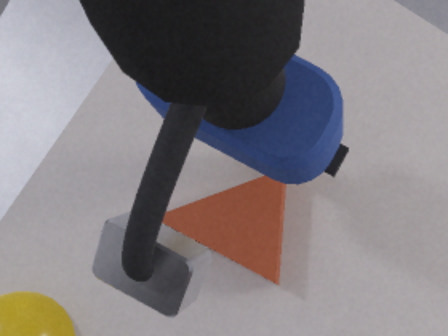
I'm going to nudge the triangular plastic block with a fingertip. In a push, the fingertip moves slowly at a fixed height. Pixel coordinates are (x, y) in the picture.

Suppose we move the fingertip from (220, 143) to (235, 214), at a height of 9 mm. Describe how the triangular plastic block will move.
It slides along with almost no turn.
